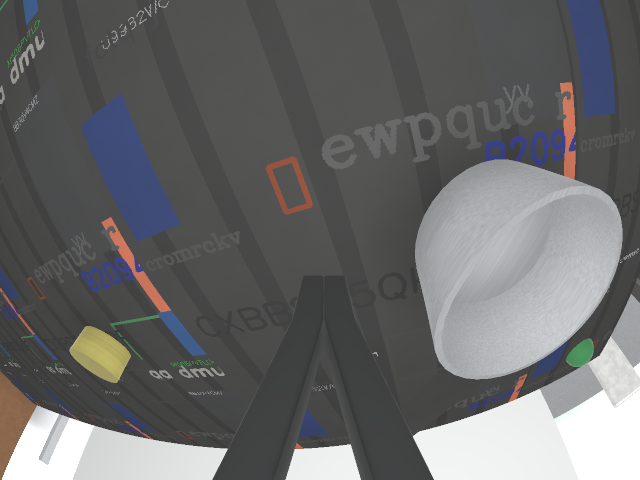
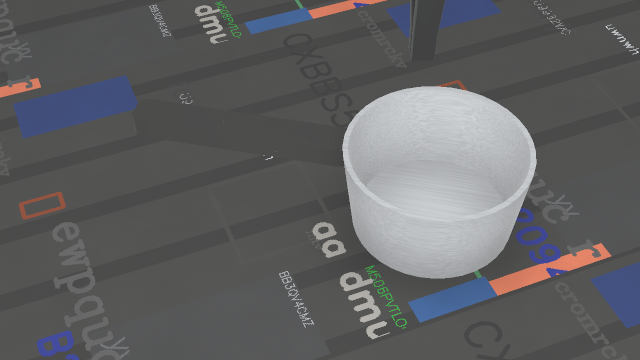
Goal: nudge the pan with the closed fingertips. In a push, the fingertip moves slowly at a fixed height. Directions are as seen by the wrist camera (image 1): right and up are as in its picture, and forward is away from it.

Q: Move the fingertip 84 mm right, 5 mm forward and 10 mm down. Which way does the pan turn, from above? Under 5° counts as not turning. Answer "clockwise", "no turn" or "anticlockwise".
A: no turn

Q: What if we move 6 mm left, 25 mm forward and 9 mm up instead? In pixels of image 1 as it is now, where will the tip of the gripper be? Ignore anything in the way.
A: (310, 264)

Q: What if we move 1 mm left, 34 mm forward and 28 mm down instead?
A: (320, 331)

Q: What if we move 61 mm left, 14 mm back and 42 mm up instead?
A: (167, 185)

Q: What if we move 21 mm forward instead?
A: (323, 283)

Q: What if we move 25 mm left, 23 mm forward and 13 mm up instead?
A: (271, 255)

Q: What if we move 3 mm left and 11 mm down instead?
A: (316, 318)
